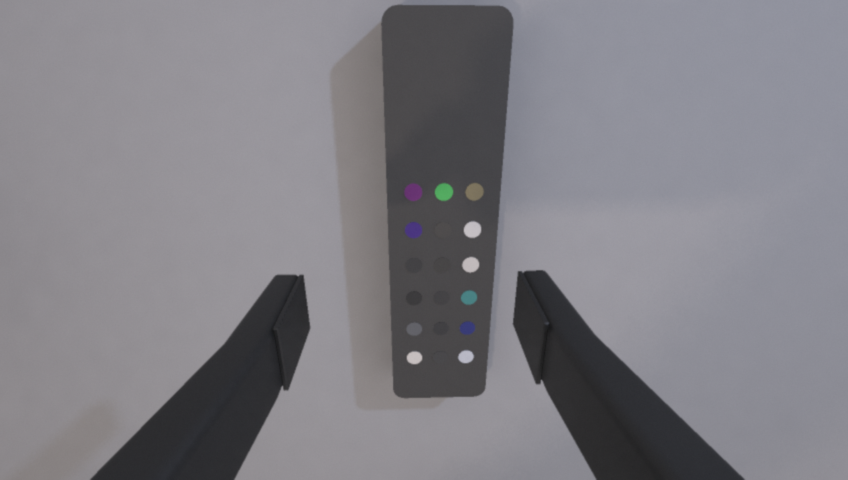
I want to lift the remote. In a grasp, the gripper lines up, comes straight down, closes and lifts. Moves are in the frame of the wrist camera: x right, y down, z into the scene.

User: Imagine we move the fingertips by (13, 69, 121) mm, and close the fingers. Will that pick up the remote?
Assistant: No

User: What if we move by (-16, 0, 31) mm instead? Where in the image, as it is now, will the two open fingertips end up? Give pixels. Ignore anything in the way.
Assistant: (283, 287) and (444, 284)

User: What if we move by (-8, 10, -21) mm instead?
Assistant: (239, 365) and (498, 359)

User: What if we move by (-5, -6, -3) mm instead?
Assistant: (283, 280) and (497, 276)

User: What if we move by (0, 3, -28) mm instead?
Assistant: (264, 339) and (547, 333)
